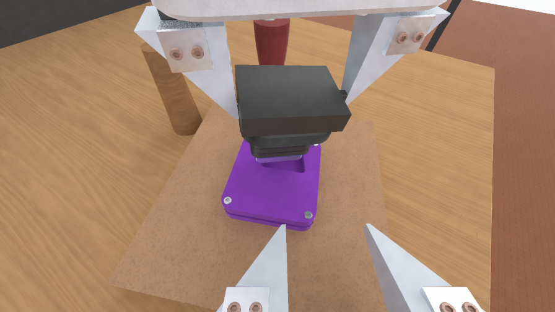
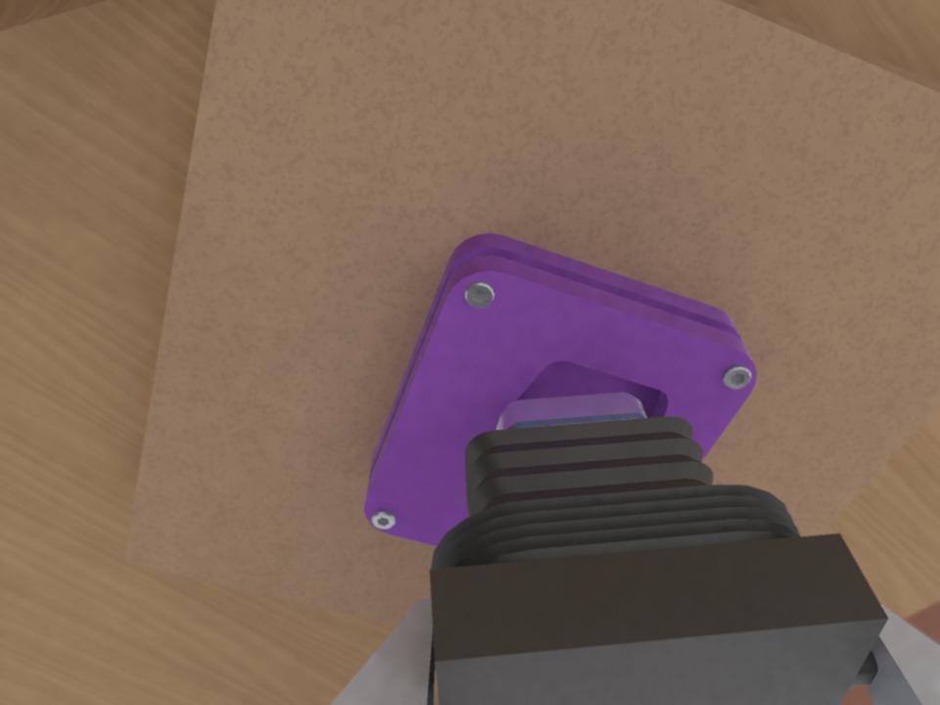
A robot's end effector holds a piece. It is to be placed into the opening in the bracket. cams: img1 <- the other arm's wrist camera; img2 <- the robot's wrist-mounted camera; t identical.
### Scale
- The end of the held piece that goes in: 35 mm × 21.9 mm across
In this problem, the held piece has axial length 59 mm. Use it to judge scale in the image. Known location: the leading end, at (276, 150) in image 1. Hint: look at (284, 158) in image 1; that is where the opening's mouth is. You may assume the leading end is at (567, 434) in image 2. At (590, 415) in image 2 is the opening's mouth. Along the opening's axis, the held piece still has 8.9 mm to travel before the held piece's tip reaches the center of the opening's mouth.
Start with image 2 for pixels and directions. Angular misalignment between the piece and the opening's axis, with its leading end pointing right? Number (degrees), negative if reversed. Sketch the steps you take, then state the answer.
Leading end at (567, 434)
50 mm back along its center line: (629, 667)
If it were straight, that would be at (599, 653)
The difference has a component of 27.6 px right
At about 6.72 px/mm, that's 27.6 / 6.72 = 4.1 mm
Its tail end leans asin(4.1 / 50) = 5° that way, so its leading end points left
So: -5
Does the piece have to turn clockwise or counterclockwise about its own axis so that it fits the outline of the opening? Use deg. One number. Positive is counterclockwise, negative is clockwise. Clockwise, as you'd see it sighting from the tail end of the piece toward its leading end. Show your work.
Across its leading end, its midline runs from (487, 440) to (646, 428)
Matched to the opening, that would run from (492, 418) to (638, 448)
So it's rolled about 21° counterclockwise
So: -21
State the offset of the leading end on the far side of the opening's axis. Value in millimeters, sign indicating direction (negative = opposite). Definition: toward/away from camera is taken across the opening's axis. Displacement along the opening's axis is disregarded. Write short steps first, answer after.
Image 2: leading end at (567, 434), opening at (590, 415)
Image 1: leading end at (276, 150), opening at (284, 158)
Let g be the gap along the axis, d the offset away from image 2's camera, and s the offset to the right in image 2
s ≈ -5.4 mm
In image 2 it looks 2.9 mm out along the axis: 0.64 g + 0.77 d + 0.02 s = 2.9
In image 1 it looks 6.1 mm out along the axis: 0.62 g - 0.71 d + 0.34 s = 6.1
Solving: g = 8.8 mm, d = -3.4 mm
So: -3.4
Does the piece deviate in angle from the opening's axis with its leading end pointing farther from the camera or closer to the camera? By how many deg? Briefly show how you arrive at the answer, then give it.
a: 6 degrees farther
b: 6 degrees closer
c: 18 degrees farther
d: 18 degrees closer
Leading end at (567, 434)
50 mm back along its center line: (629, 667)
If it were straight, that would be at (599, 653)
The difference has a component of 19.3 px farther from the camera
At about 3.98 px/mm, that's 19.3 / 3.98 = 4.8 mm
Its tail end leans asin(4.8 / 50) = 6° that way, so its leading end points closer to the camera
So: b
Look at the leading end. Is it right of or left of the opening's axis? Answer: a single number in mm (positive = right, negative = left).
-5.4
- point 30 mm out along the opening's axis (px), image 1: (286, 132)
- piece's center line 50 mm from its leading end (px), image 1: (287, 100)
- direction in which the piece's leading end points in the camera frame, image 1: [-0.13, 0.57, 0.81]
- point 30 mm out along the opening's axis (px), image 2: (610, 520)
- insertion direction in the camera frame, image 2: [0.01, -0.57, 0.82]
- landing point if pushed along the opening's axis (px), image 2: (563, 406)
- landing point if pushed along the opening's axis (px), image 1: (276, 157)
